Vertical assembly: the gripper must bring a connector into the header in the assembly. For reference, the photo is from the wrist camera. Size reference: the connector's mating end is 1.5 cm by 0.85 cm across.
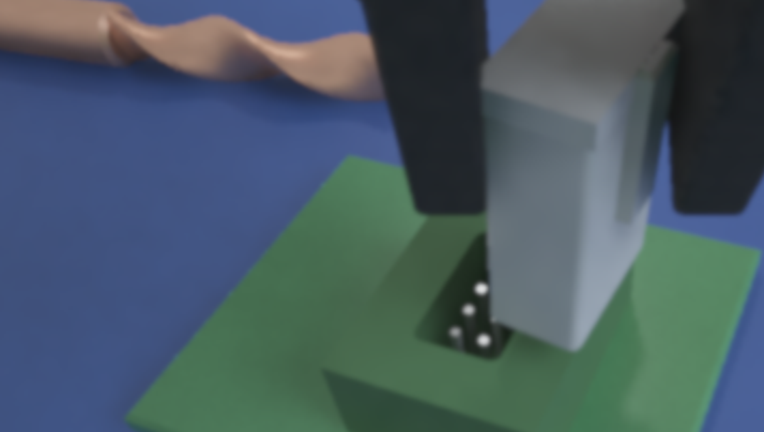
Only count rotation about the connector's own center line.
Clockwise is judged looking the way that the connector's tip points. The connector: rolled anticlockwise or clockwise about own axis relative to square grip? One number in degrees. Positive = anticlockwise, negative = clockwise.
-28
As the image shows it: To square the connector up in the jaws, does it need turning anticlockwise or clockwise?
anticlockwise
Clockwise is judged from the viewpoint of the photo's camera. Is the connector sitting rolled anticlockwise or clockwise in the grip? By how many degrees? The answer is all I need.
28° clockwise
